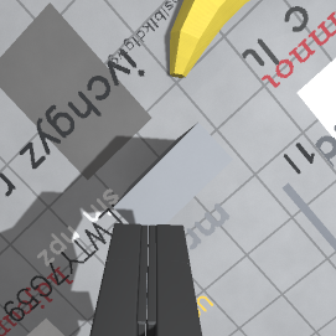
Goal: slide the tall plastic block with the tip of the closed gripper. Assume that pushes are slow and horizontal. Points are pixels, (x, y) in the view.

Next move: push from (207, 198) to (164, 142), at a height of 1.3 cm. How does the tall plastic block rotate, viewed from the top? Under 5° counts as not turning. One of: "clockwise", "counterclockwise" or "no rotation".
counterclockwise
